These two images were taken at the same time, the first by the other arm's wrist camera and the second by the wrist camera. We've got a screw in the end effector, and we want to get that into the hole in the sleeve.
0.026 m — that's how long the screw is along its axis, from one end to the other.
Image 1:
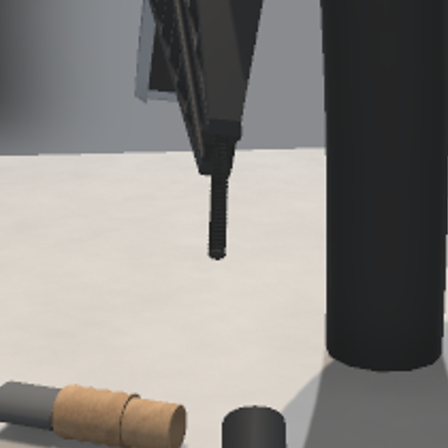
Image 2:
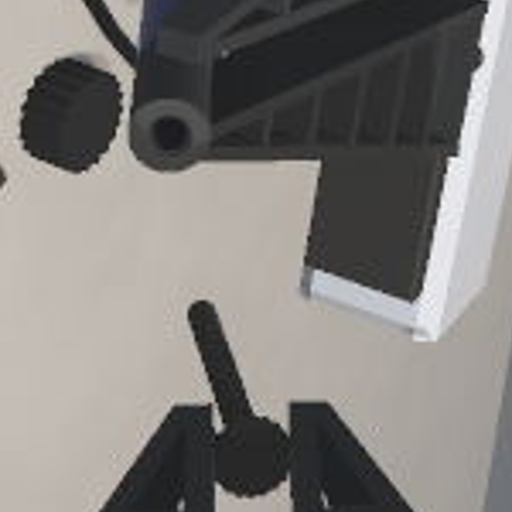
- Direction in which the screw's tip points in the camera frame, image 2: [-0.21, -0.37, 0.90]
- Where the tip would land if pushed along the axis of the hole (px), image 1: (216, 406)
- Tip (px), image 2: (201, 311)

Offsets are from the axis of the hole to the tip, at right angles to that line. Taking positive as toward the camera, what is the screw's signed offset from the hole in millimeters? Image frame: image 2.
-6 mm

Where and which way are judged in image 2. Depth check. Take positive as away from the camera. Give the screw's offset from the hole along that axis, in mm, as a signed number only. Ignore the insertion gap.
+6
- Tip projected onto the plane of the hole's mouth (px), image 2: (203, 183)
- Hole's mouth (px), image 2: (168, 135)
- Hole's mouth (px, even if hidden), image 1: (253, 422)

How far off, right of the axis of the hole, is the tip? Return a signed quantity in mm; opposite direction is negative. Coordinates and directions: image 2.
+4

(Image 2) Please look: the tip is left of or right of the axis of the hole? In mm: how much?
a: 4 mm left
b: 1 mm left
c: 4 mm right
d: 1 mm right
c
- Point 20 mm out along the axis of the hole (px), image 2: (163, 218)
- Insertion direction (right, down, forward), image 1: [0.02, 0.75, -0.66]
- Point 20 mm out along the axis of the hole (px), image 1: (251, 315)
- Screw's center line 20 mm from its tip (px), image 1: (220, 155)

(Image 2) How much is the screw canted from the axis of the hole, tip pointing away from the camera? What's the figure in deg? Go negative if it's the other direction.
+1
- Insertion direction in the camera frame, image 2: [-0.03, -0.39, 0.92]
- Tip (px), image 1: (216, 255)

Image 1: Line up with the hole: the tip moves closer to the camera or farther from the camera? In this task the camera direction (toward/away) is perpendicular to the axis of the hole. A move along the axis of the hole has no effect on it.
Farther

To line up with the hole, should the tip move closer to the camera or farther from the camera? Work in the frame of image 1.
Farther
